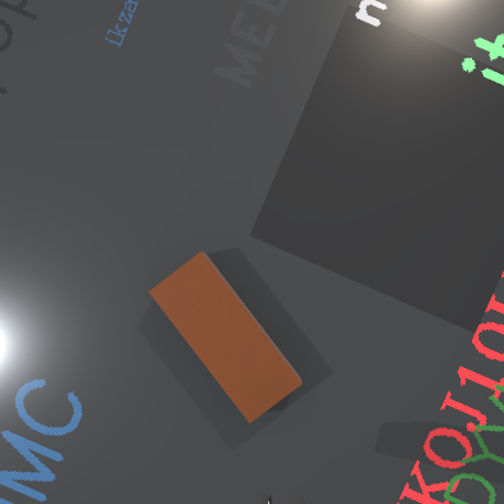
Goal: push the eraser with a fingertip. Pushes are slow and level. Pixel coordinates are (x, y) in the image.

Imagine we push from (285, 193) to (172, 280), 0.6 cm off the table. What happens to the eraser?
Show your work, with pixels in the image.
In the image, it goes mostly left.
The center of mass is at (227, 335).
The push's line passes above the center of mass.
Pushing left, above the center of mass, turns it counterclockwise.
Answer: It slides, and turns counterclockwise by about 35° (seen from above).
